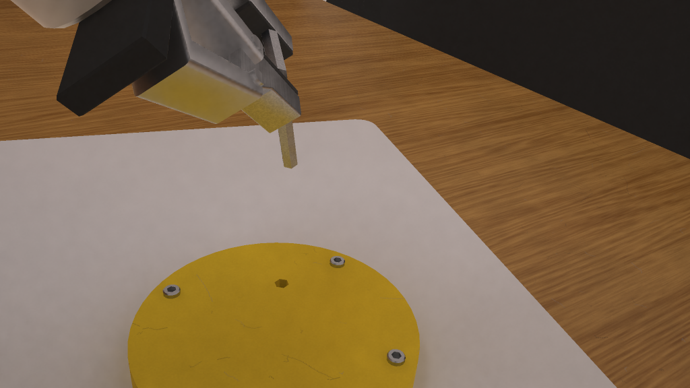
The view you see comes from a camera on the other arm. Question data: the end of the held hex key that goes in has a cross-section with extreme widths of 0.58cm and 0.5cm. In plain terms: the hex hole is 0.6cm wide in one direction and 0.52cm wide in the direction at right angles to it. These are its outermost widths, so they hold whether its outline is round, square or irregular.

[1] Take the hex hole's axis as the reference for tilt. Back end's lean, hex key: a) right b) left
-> b

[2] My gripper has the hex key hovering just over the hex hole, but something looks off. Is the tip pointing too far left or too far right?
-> Too far right.

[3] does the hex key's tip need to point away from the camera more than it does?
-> no

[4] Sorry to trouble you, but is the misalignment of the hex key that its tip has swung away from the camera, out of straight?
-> Yes

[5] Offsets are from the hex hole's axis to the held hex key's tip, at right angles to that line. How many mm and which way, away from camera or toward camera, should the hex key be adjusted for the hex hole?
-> 2.5 mm toward the camera.

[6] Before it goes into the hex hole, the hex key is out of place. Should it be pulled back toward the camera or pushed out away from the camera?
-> Pulled back

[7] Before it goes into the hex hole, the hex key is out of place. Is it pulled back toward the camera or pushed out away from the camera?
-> Pushed out

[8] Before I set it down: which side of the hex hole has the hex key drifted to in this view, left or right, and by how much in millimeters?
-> Right, 1.9 millimeters
